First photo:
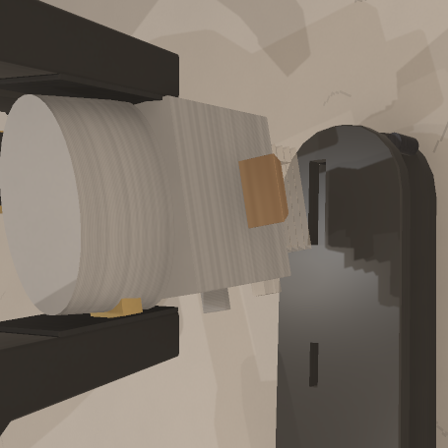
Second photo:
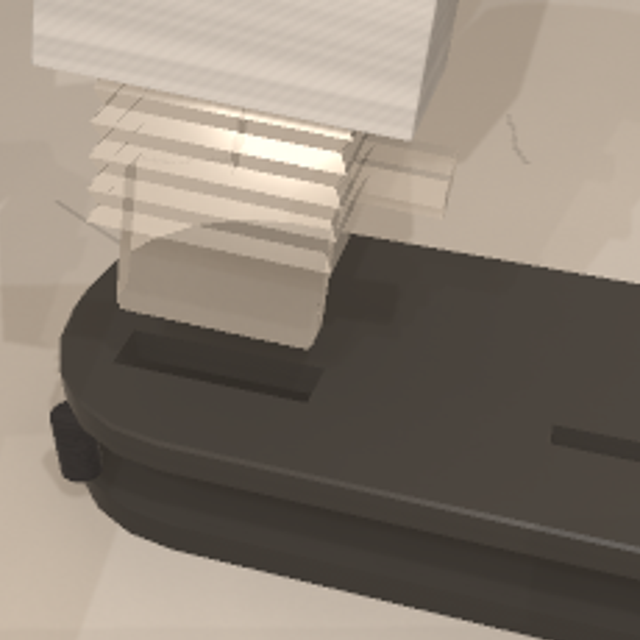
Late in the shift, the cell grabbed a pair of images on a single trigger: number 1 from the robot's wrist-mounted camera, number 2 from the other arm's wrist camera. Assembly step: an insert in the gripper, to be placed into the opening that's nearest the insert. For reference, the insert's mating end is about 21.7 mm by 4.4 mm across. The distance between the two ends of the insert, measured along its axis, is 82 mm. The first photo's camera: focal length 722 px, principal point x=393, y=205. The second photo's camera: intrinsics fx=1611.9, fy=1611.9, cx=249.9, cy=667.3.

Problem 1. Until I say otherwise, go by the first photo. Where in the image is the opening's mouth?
x=316, y=202
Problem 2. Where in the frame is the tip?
x=294, y=204
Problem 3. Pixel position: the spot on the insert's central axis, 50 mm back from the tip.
x=171, y=204
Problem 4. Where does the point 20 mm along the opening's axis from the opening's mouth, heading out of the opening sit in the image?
x=263, y=195
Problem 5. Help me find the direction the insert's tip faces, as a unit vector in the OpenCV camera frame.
[0.36, 0.00, 0.93]
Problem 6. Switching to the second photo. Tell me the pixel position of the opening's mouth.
x=218, y=365
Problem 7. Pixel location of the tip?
x=218, y=320
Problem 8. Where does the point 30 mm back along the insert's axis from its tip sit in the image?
x=250, y=36
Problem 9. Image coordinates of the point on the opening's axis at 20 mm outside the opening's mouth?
x=202, y=212
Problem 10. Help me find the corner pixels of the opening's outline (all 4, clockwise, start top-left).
x=134, y=330, x=325, y=368, x=306, y=403, x=112, y=362
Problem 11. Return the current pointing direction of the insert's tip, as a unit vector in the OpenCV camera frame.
[-0.12, 0.77, 0.62]
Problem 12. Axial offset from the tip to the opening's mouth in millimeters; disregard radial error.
7.5 mm
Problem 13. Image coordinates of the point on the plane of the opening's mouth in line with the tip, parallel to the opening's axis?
x=223, y=375
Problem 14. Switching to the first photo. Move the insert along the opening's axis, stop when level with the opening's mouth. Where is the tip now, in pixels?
x=313, y=206
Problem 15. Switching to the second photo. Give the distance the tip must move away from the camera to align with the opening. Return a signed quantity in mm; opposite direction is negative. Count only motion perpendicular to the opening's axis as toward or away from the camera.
1.7
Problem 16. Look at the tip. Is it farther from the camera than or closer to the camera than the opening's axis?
Closer
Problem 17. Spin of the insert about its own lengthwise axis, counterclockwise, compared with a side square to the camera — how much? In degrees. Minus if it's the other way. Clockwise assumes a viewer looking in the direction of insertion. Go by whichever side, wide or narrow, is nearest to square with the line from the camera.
-11
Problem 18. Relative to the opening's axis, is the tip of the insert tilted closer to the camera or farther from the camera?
Closer
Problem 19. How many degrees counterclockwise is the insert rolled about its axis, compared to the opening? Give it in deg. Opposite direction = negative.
8
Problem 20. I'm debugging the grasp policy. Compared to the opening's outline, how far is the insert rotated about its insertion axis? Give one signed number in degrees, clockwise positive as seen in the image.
-8°
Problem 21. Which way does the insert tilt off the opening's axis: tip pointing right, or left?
Left
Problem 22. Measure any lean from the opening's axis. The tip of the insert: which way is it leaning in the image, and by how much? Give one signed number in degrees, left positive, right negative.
11°
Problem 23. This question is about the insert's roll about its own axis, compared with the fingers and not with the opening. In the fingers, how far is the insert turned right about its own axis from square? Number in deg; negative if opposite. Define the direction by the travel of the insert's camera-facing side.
10
